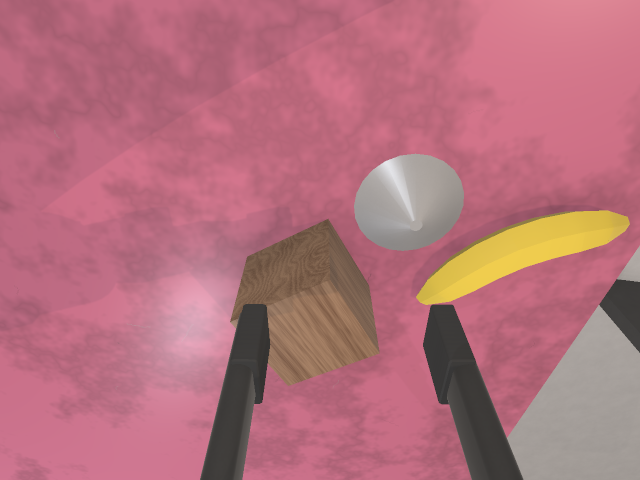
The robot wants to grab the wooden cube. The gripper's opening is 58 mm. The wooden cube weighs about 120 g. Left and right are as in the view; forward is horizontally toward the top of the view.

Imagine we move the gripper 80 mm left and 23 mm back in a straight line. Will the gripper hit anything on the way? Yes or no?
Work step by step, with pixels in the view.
Path of the gripper's tip: (347, 325) to (143, 367)
Height above the table: 102 mm to 102 mm
Nothing is in the way.
Answer: No
